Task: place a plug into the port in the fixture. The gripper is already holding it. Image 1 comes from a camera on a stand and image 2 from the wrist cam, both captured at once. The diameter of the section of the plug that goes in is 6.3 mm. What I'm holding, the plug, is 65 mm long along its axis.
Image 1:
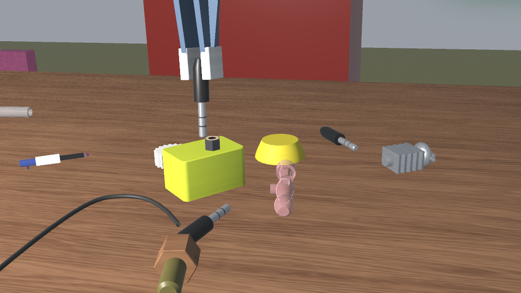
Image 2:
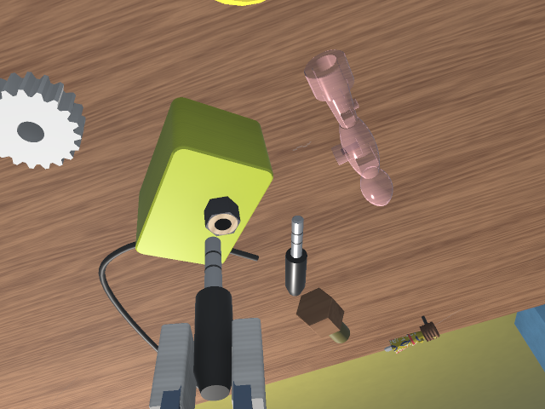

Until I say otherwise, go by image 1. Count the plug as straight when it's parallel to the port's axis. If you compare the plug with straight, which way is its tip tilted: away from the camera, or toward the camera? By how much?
Toward the camera, 6.9 degrees
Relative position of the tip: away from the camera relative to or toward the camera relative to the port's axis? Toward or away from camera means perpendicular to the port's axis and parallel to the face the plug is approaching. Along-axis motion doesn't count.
Toward
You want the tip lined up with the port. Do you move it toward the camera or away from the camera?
Away
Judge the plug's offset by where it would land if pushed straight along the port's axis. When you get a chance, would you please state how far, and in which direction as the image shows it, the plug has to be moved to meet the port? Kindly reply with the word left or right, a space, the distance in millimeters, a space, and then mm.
right 8 mm
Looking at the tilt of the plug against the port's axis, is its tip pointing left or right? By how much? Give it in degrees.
Left, 1.3°
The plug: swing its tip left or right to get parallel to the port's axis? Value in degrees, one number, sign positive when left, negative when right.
-1.3
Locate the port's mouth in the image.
(212, 138)
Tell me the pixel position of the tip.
(202, 137)
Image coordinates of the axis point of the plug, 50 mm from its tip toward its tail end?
(200, 76)
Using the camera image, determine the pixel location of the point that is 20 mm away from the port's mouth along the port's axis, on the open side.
(211, 115)
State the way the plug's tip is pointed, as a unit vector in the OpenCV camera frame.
[0.01, 0.98, 0.22]
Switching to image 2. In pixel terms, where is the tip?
(212, 241)
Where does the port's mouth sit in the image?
(223, 224)
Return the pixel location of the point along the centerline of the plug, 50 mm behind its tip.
(214, 347)
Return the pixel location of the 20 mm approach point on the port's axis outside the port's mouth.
(227, 263)
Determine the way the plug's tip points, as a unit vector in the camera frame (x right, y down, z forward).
[-0.11, -0.61, 0.78]
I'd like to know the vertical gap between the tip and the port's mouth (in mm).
2 mm
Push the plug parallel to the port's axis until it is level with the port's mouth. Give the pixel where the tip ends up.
(212, 237)
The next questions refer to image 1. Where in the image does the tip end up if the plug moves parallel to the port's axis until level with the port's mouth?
(203, 139)
